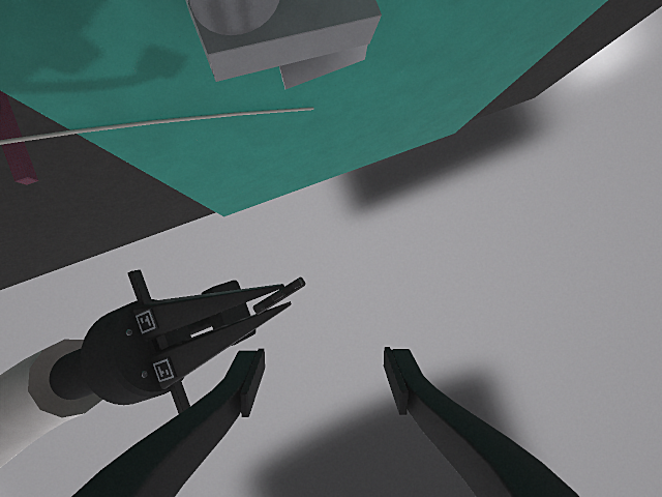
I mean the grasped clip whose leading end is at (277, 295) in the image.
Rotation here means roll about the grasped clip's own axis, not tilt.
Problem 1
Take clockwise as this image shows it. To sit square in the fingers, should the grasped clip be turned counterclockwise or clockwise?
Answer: Clockwise
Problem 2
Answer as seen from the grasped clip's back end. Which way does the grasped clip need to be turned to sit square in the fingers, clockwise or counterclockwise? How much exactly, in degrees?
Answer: Counterclockwise, 10 degrees
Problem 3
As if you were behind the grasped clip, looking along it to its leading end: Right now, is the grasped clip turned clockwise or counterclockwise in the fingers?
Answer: Clockwise
